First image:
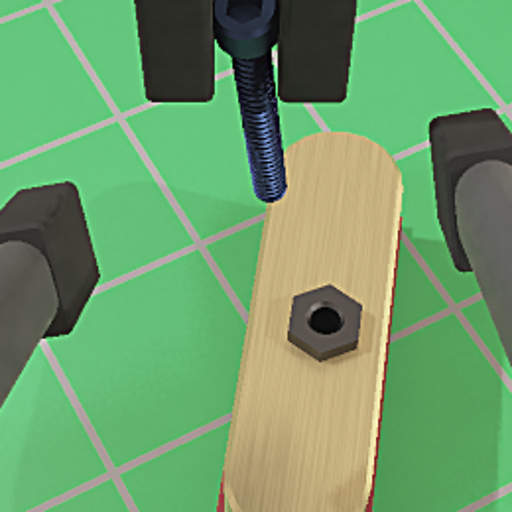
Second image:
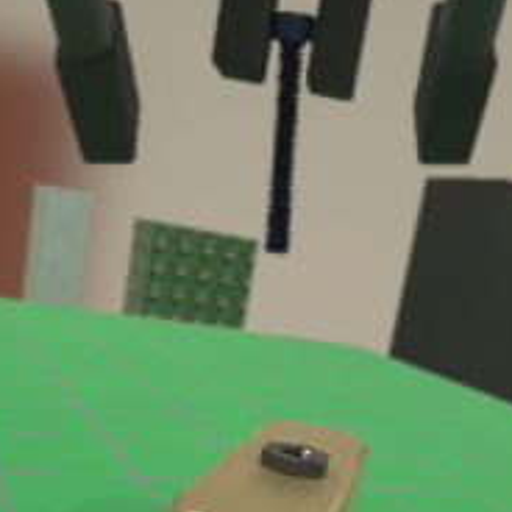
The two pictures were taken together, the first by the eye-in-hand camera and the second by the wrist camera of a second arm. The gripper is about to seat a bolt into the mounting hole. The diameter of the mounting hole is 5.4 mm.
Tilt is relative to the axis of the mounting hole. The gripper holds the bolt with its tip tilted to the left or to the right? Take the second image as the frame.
The tip is tilted to the right.
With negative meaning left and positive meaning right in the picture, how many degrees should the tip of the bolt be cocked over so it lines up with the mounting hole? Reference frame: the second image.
-5.8°
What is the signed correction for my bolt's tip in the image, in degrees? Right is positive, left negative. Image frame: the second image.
-5.8°
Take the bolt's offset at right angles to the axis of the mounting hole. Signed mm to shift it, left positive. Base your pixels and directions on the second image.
-10.3 mm
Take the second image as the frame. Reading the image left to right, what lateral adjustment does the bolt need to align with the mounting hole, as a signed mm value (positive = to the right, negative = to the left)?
+10.3 mm
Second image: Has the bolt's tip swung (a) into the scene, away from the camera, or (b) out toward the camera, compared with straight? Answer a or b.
a
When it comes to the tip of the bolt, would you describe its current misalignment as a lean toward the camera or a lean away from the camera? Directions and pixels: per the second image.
Away
